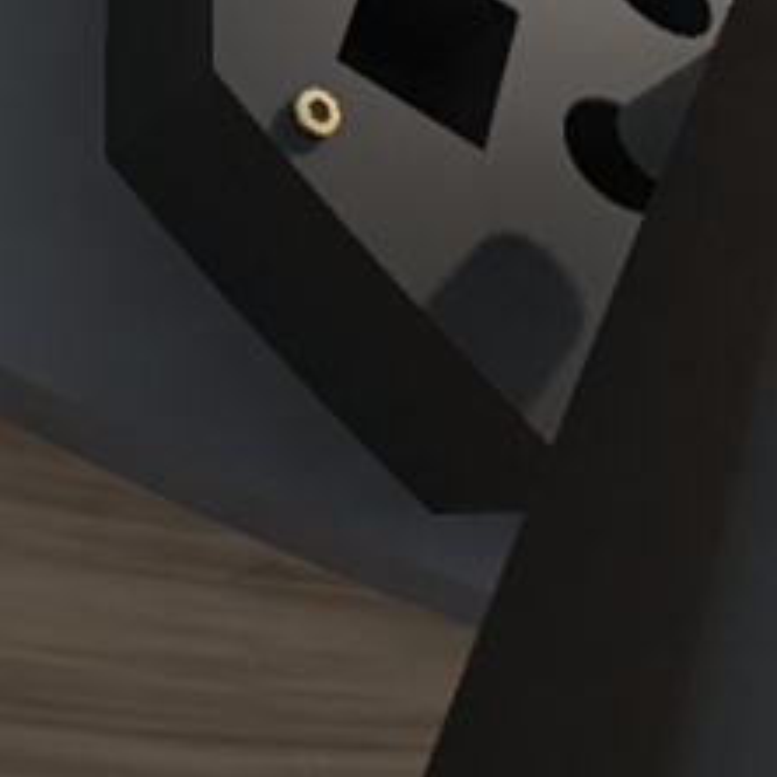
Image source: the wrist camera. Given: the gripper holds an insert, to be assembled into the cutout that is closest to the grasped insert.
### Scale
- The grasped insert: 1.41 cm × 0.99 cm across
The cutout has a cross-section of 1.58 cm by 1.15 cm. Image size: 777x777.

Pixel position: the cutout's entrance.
[624, 156]

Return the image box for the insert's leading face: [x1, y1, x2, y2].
[619, 103, 722, 192]

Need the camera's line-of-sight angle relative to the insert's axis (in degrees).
43.8 degrees

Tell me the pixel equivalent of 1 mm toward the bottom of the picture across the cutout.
9.5

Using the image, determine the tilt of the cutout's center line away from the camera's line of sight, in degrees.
46.4 degrees

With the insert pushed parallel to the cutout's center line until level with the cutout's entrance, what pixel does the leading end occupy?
[619, 174]

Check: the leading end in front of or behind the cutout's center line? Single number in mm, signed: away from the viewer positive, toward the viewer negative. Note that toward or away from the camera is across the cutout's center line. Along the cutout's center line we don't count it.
-1.9

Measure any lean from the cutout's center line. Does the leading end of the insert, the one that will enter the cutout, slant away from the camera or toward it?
away

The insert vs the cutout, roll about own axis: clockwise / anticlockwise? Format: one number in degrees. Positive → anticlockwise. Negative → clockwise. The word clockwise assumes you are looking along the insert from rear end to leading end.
+2.4
